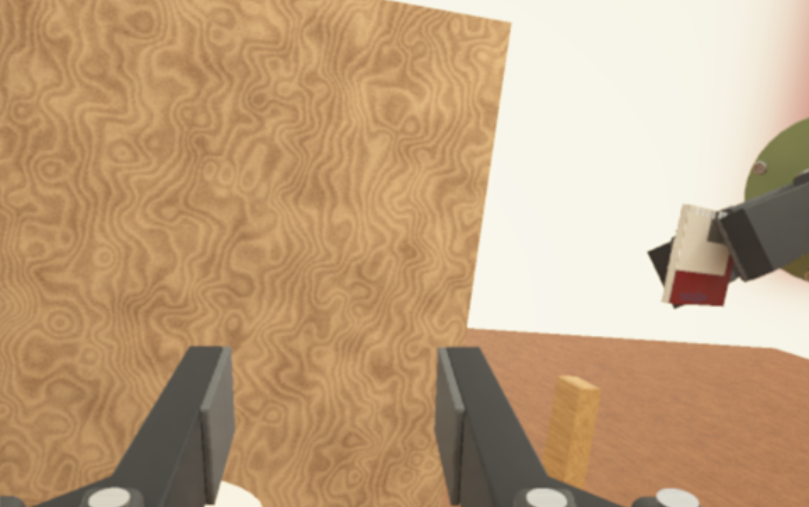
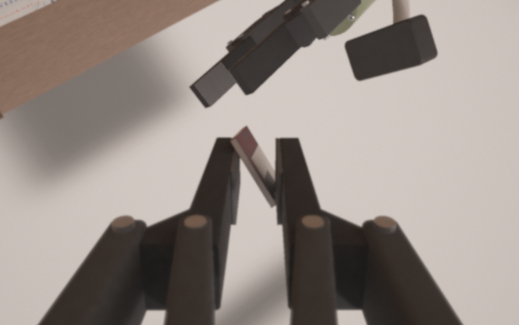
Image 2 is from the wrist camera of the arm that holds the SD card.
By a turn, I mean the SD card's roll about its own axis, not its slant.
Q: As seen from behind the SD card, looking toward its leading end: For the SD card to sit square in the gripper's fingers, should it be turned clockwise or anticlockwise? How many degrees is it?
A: 31° clockwise
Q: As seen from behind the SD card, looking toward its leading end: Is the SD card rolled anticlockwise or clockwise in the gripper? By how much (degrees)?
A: 31° anticlockwise
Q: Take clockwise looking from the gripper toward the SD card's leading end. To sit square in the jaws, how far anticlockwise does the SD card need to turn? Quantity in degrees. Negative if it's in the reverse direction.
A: -31
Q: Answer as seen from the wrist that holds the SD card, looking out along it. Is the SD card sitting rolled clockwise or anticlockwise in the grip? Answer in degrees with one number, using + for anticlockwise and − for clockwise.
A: 31
